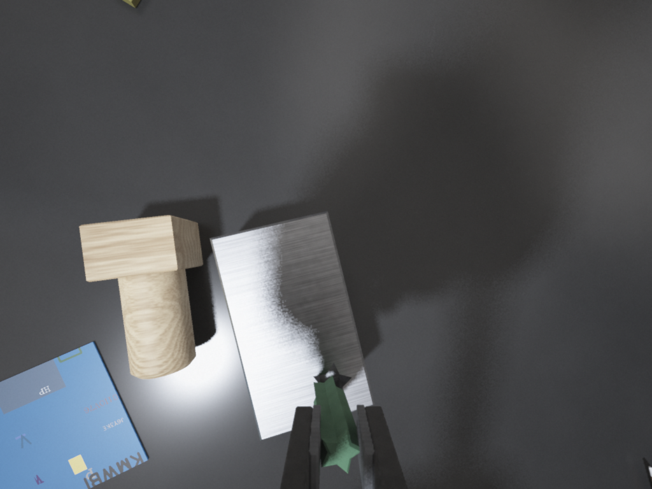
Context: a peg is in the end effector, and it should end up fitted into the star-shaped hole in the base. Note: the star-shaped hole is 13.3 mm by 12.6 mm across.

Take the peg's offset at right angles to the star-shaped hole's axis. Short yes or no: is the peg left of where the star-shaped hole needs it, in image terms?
Yes
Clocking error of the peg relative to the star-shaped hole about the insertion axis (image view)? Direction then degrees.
CW 14 deg
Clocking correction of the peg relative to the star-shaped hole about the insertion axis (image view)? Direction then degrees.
CCW 14 deg
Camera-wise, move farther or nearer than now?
Nearer
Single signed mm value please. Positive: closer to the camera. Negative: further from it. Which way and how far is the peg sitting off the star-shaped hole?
-1.1
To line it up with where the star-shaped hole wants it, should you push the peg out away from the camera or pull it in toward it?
Pull in
